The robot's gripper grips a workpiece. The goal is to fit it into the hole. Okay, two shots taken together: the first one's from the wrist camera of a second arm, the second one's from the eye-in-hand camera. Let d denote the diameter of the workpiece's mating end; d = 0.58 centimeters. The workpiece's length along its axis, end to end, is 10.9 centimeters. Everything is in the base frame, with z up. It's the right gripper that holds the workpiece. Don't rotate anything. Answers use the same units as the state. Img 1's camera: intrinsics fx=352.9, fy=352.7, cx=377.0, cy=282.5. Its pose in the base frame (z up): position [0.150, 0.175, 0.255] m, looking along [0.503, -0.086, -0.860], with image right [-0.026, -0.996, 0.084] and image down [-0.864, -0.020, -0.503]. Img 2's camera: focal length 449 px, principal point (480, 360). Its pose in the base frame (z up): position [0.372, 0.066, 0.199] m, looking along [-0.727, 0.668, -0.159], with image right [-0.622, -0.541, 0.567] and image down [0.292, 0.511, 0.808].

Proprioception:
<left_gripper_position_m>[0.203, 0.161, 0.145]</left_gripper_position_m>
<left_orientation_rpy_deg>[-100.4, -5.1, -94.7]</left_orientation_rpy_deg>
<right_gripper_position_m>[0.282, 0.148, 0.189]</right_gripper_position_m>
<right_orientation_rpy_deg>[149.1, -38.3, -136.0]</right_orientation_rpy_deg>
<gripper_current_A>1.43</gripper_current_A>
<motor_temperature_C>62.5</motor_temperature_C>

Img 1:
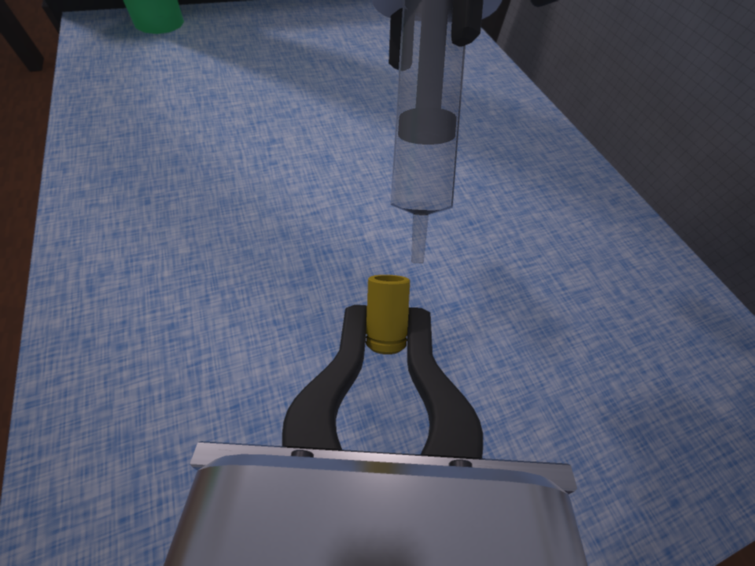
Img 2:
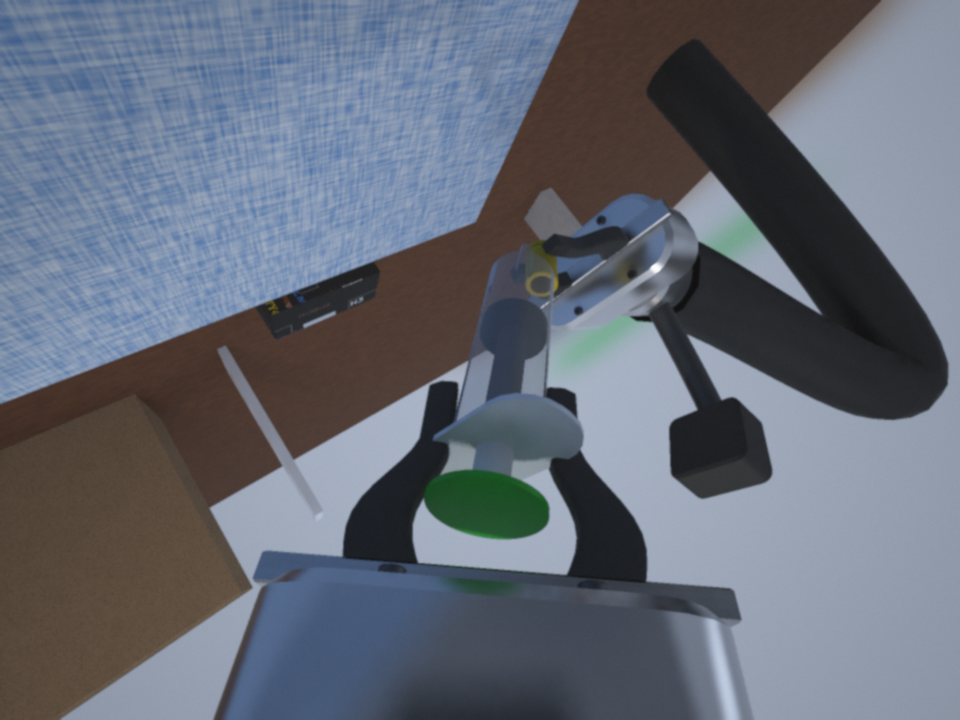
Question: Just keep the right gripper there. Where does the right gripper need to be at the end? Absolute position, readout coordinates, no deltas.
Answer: [0.282, 0.148, 0.189]

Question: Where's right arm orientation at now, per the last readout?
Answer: [149.1, -38.3, -136.0]
